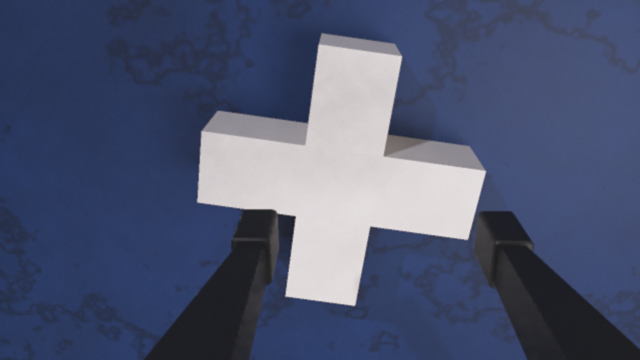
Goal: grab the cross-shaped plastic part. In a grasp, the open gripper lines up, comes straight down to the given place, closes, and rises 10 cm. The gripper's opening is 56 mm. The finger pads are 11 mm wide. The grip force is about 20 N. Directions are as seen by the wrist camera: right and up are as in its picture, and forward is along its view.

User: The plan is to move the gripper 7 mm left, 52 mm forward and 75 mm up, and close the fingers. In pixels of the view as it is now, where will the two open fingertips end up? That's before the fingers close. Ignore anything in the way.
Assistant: (270, 19) and (419, 18)

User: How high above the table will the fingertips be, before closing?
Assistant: 8 mm

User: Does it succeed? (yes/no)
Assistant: no

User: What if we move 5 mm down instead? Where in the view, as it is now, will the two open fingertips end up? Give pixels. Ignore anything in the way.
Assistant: (278, 249) and (475, 251)

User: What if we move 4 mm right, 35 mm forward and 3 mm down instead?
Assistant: (296, 230) and (457, 231)

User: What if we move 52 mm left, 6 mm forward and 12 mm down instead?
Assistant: (104, 270) and (292, 272)

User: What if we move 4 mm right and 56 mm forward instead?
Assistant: (298, 217) and (444, 218)

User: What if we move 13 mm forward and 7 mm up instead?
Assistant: (281, 203) and (463, 205)

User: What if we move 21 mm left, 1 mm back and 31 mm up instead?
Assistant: (205, 123) and (402, 124)

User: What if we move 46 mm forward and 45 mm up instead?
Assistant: (287, 96) and (440, 96)
